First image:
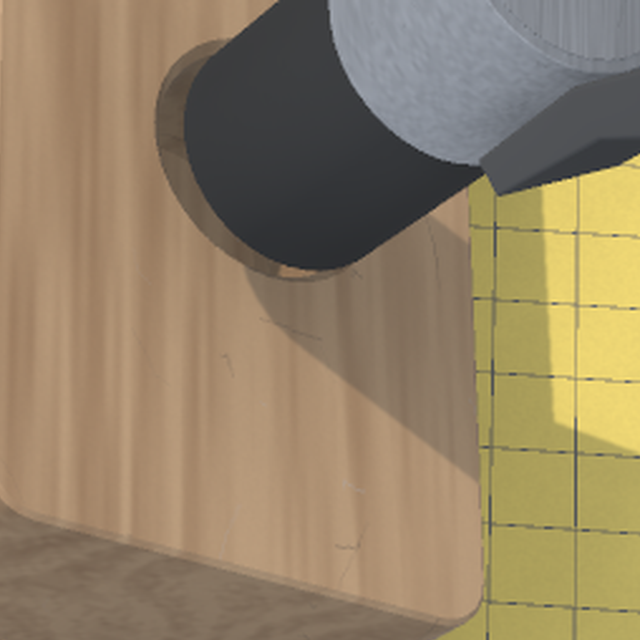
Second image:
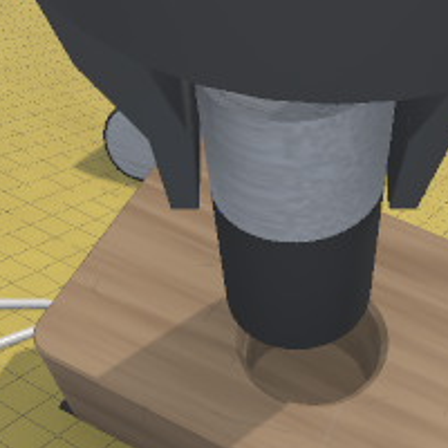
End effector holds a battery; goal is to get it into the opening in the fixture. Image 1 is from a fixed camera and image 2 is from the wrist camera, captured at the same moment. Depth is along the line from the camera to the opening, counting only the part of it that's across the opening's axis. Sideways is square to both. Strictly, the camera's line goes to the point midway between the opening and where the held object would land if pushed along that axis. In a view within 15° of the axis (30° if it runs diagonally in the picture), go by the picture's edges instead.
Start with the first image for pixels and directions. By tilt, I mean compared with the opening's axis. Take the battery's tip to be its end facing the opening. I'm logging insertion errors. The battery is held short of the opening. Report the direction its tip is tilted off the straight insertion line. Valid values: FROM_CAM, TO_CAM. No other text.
FROM_CAM
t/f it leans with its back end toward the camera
true
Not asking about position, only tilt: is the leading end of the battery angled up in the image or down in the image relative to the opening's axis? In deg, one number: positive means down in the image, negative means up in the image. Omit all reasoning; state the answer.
-1
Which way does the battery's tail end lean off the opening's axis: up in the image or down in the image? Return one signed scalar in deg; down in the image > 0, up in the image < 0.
1
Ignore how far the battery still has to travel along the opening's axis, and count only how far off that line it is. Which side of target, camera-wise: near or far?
Near.
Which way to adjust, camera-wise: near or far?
Far.
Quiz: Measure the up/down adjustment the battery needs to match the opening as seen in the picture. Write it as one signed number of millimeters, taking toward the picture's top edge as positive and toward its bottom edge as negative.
+1.3 mm
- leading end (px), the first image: (290, 154)
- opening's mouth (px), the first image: (269, 159)
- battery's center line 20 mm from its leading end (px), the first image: (375, 90)
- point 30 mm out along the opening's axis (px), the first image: (400, 53)
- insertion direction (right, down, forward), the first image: [-0.49, 0.33, 0.81]
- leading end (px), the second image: (297, 290)
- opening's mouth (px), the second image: (311, 339)
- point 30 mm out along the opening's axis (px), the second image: (319, 263)
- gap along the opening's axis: 10.9 mm
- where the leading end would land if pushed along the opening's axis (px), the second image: (296, 316)
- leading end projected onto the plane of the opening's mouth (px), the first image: (244, 191)
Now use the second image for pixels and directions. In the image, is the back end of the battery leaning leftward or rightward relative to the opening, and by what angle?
Leftward, 3°
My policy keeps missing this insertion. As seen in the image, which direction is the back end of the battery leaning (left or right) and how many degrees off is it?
Left, 3 degrees
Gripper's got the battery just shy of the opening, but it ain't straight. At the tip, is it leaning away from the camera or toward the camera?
Toward
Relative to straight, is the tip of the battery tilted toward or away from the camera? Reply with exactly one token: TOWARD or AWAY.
TOWARD
